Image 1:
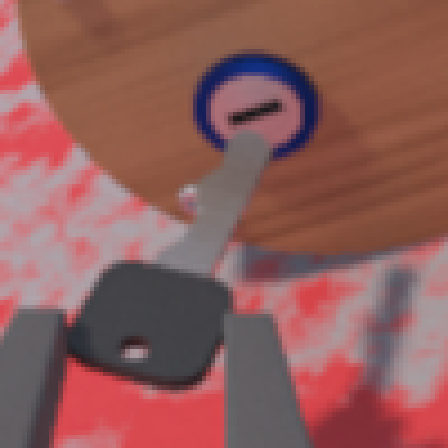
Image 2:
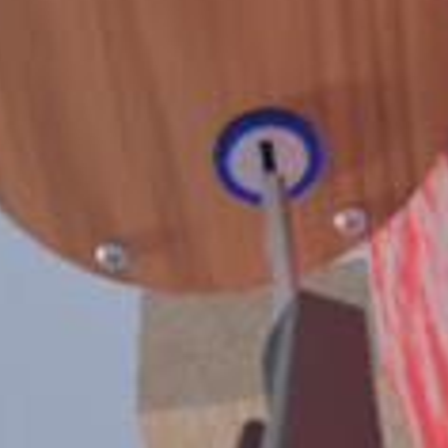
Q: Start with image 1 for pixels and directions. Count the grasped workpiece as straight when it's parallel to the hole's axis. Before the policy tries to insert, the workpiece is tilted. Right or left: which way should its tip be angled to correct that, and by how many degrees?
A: Left, 12 degrees
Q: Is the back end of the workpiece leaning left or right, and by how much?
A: Left, 12°
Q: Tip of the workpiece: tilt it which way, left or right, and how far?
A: 12° to the left
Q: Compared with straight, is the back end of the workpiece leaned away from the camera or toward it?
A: Away from the camera
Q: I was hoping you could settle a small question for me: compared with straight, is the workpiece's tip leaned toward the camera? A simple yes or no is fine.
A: Yes
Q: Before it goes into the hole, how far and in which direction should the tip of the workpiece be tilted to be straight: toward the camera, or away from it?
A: 4° away from the camera
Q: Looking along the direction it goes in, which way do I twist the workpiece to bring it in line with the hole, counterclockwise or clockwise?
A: Twist it 26° counterclockwise.
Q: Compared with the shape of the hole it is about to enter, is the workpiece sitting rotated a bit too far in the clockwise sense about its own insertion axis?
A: Yes
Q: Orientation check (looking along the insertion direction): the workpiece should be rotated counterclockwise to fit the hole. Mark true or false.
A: True
